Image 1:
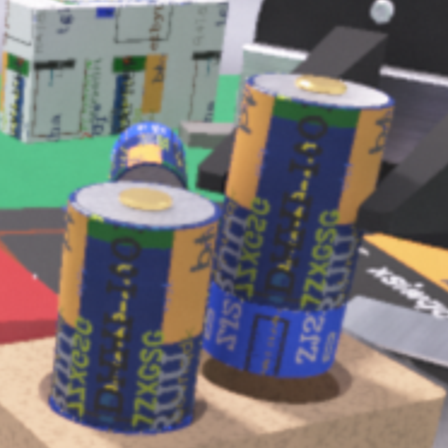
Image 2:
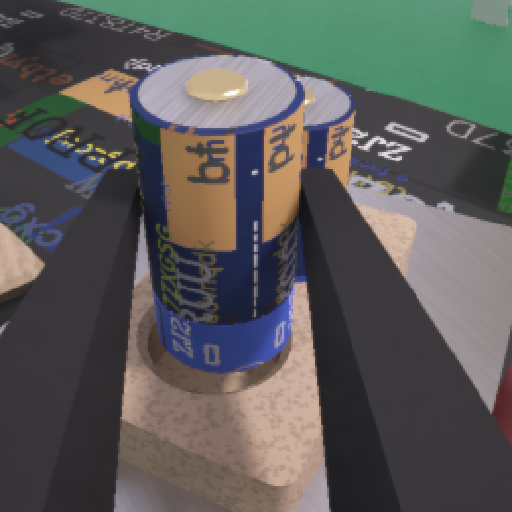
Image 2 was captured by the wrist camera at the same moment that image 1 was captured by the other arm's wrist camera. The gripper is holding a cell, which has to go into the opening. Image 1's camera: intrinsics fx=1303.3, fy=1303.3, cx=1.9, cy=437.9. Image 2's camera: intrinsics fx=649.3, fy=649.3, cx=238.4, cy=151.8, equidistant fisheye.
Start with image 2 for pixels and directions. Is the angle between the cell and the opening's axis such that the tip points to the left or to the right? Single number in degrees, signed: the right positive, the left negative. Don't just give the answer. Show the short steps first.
Tip at (224, 322)
50 mm back along its center line: (217, 88)
If it were straight, that would be at (225, 83)
The difference has a component of 8.3 px to the left
At about 6.73 px/mm, that's 8.3 / 6.73 = 1.2 mm
Its upper end leans asin(1.2 / 50) = 1° that way, so its tip points to the right
Answer: 1
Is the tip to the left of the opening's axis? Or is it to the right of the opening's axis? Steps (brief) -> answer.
Tip at (224, 322), opening at (214, 334)
Gap along the axis ≈ 3.3 mm
Pushed straight in, it lands at (224, 334)
Its miss has a component of 9.8 px to the right
Scale that way ≈ 5.1 px/mm
Offset = 9.8 / 5.1 = 1.9 mm
Answer: Right
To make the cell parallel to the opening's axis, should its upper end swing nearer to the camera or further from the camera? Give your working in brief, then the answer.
If it were straight, the cell would be seen about 45° from end-on
It's seen about 43° from end-on
Its upper end leans 45 - 43 = 2° nearer to the camera, so its tip points further from the camera
Answer: Further
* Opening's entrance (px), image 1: (271, 369)
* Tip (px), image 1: (265, 350)
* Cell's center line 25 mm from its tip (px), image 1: (291, 226)
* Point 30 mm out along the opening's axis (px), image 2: (213, 210)
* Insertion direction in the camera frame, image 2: [-0.01, 0.86, 0.51]
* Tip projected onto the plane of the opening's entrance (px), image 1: (262, 366)
